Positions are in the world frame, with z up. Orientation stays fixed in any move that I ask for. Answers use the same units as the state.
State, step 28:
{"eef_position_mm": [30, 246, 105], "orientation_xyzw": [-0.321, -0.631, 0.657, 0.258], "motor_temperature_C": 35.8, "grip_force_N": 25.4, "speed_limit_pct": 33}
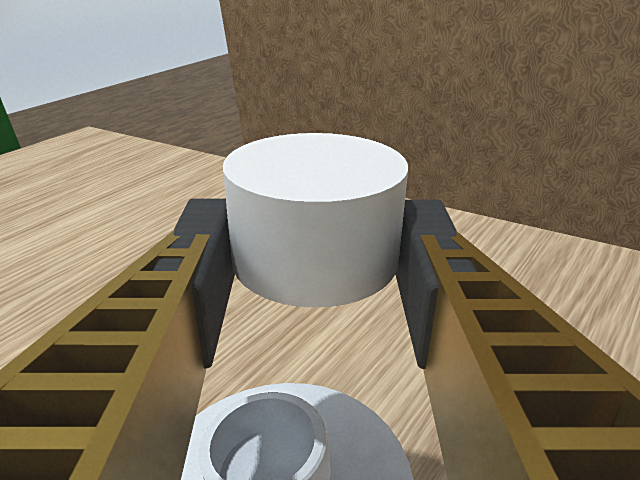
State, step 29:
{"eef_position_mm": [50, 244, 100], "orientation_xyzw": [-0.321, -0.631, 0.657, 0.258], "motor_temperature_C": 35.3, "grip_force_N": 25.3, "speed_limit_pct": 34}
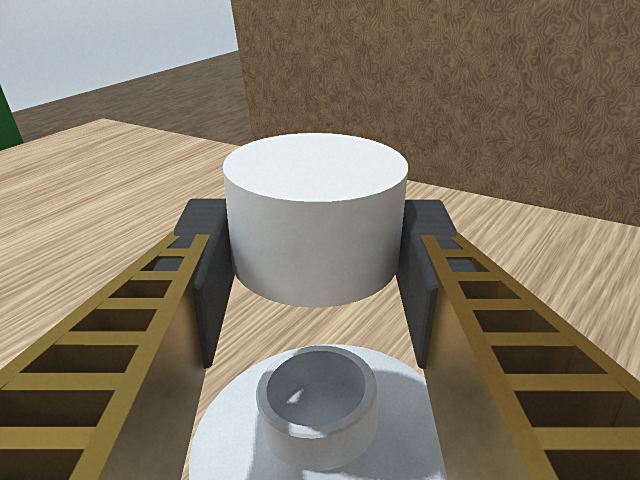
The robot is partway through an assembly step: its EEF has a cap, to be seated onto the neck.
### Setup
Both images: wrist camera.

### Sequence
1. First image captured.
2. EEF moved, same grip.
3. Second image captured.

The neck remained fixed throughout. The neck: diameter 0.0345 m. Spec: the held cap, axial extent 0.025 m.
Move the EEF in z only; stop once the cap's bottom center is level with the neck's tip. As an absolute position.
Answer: [50, 244, 60]
